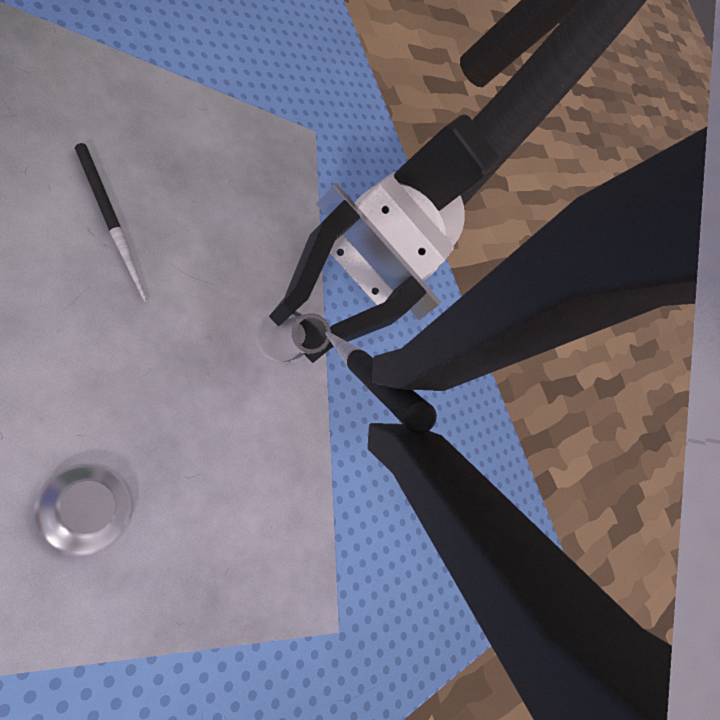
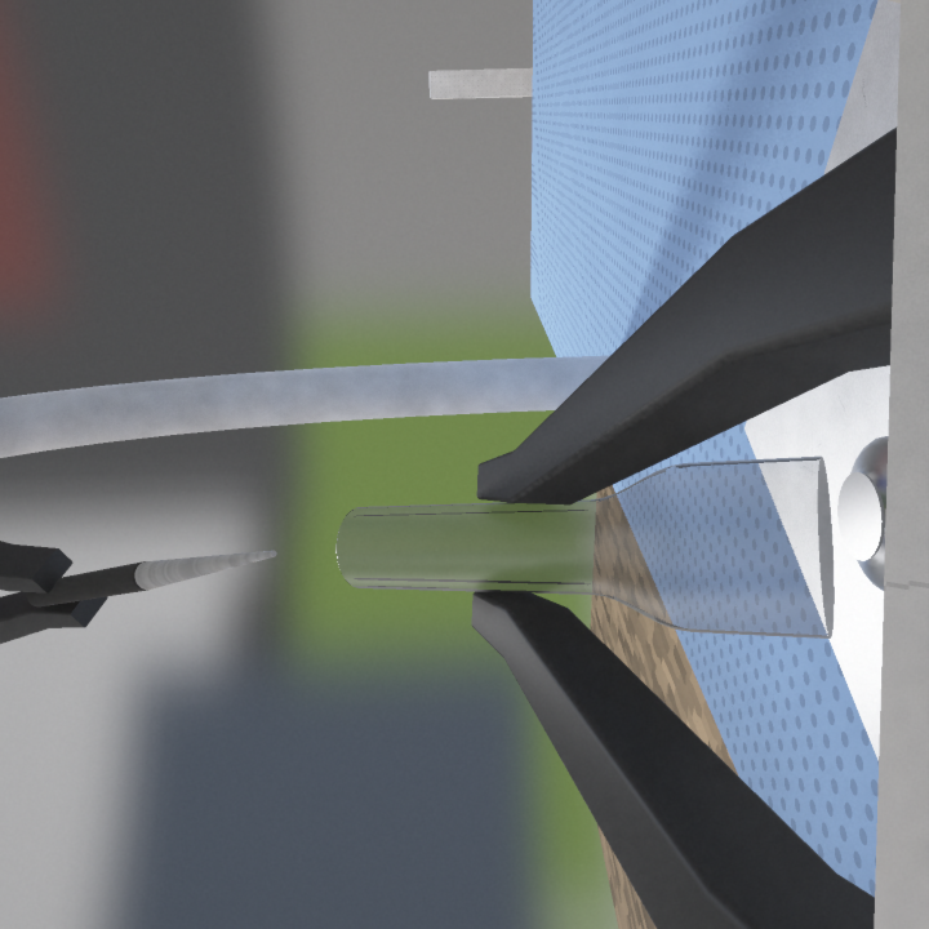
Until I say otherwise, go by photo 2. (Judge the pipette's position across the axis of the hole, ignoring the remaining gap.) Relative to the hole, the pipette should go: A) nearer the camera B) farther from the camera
B
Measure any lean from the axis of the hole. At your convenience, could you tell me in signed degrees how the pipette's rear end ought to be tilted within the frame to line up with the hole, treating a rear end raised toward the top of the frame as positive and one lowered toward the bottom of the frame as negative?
+7°
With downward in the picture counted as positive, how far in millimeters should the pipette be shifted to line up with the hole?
-1.4 mm
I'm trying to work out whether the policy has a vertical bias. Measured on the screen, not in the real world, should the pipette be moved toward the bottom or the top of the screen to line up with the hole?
Top
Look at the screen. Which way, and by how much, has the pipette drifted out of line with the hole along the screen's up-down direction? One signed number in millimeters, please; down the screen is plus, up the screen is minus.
+1.4 mm
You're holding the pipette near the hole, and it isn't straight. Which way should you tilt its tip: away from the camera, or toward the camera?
away
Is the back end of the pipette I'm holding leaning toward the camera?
No.
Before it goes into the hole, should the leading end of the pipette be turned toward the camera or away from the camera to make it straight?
away
